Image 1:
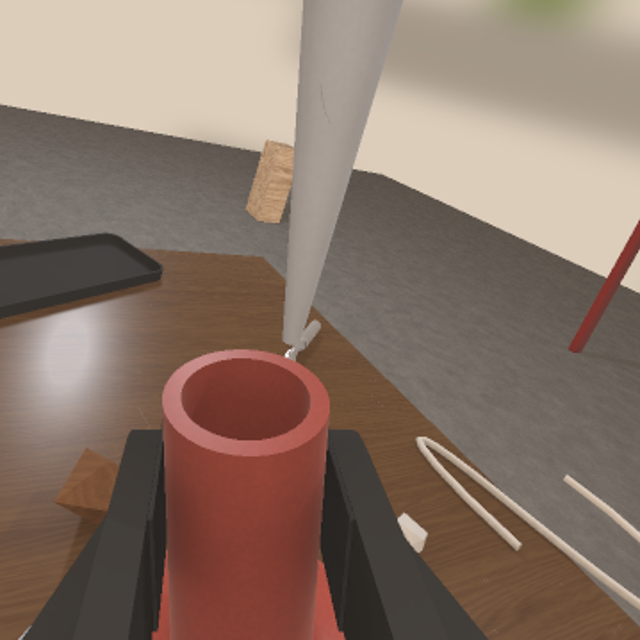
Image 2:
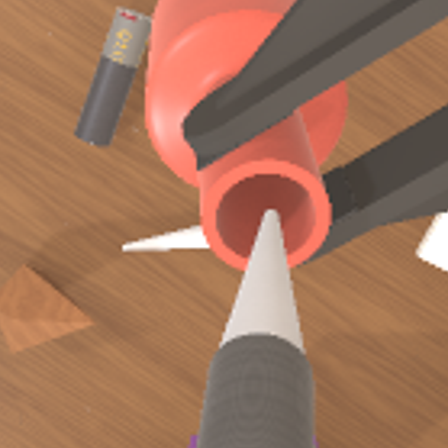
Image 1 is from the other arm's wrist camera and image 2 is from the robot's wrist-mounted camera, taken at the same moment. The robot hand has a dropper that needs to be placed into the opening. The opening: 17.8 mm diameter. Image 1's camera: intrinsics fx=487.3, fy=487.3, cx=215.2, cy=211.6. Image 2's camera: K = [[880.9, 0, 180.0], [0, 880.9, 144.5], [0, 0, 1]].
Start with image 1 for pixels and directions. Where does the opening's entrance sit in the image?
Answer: x=245, y=394

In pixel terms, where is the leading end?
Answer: x=291, y=341

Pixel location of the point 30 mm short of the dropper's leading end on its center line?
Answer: x=334, y=98

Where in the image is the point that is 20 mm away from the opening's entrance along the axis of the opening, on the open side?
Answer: x=247, y=258

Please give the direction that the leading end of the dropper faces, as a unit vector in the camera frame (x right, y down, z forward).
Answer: [-0.13, 0.97, 0.20]

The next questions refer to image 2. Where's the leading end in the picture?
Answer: x=271, y=215

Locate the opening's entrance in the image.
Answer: x=265, y=218

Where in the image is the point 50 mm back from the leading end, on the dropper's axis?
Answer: x=258, y=411

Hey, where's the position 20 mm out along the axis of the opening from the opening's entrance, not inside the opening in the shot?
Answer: x=277, y=282

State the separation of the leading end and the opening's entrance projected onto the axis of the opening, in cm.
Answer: 1.02 cm

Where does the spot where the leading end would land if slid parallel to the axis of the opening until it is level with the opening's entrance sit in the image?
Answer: x=265, y=186

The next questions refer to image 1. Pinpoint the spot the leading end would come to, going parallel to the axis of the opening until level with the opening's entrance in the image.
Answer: x=287, y=410

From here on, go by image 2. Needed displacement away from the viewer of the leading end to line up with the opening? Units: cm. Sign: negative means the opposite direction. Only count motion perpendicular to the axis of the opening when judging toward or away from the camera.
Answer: +0.63

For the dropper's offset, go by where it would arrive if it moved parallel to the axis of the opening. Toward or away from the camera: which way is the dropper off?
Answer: Toward the camera

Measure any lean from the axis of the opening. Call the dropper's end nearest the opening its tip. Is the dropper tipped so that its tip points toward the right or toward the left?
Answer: Its tip points toward the right.

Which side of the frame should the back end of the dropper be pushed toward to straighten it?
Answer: Right

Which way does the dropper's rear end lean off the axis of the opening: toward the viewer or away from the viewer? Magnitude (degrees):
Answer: toward, 6°

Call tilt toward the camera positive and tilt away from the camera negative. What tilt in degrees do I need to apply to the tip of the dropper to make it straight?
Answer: +6°
